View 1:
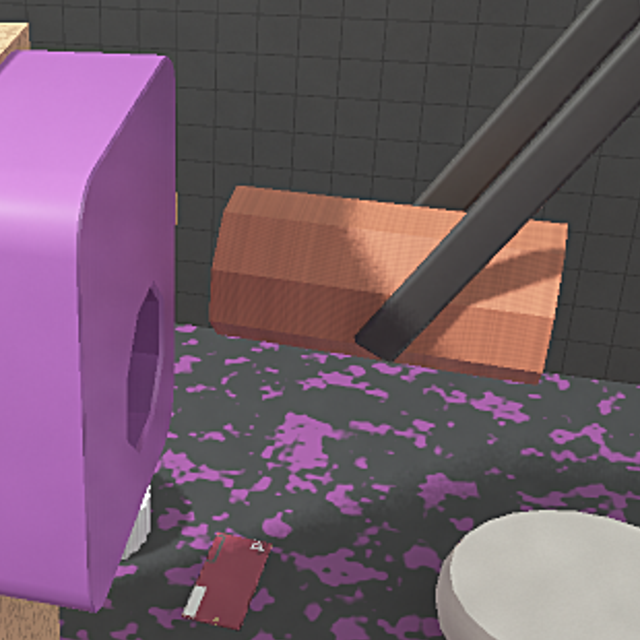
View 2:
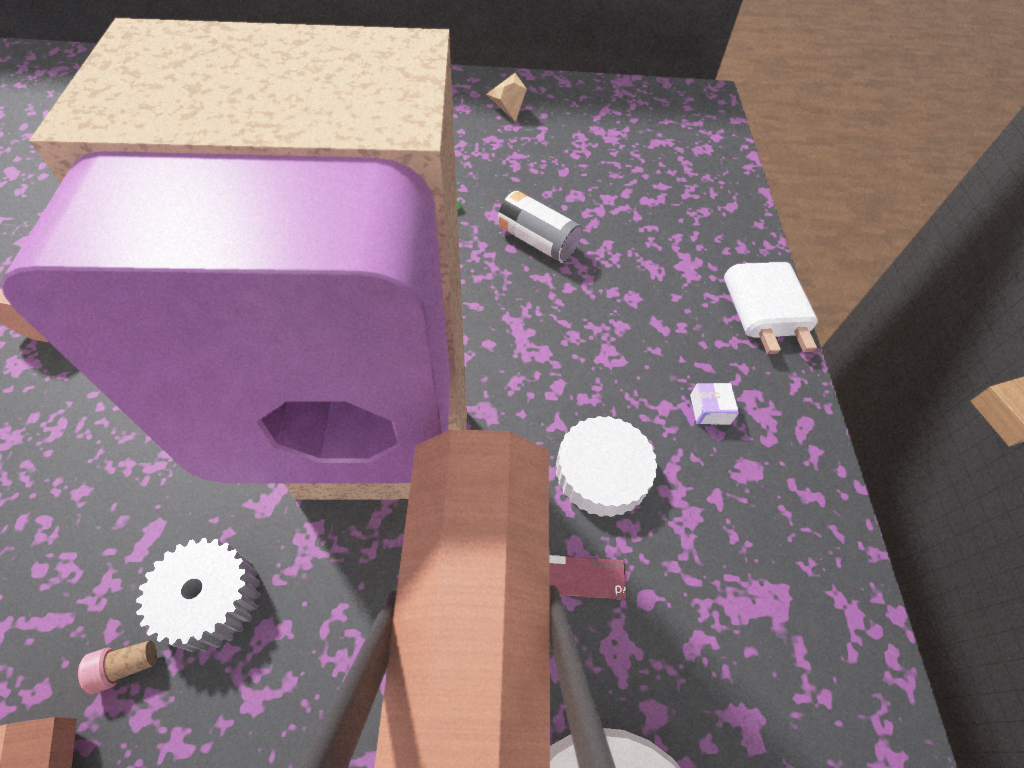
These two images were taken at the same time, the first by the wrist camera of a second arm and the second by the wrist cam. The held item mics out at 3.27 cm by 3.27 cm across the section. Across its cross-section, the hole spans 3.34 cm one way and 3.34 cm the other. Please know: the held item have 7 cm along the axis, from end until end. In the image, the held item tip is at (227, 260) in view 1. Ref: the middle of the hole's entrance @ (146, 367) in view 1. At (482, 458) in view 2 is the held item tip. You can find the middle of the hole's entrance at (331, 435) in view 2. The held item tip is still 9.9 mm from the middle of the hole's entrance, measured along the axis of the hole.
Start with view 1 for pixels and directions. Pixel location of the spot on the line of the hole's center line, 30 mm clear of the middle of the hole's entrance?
(288, 384)
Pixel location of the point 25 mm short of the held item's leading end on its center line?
(336, 275)
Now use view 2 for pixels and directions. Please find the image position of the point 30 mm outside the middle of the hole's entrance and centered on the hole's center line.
(313, 545)
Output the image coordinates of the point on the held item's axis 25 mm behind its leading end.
(476, 558)
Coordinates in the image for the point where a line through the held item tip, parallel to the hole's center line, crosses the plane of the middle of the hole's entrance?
(483, 424)
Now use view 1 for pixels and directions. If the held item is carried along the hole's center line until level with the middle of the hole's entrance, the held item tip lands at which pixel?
(185, 256)
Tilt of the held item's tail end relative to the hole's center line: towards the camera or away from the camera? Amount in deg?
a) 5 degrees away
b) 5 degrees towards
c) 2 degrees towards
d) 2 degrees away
c
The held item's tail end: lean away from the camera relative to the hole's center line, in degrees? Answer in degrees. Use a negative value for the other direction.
-2
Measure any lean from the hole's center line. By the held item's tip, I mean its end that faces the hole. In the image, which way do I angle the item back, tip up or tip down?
Tip down
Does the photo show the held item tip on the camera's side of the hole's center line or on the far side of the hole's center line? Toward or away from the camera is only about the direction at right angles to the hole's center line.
Far side
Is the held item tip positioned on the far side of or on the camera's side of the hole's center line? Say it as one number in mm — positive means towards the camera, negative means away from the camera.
-32
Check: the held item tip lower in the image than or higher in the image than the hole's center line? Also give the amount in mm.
26 mm higher
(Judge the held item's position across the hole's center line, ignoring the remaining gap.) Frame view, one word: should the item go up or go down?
down
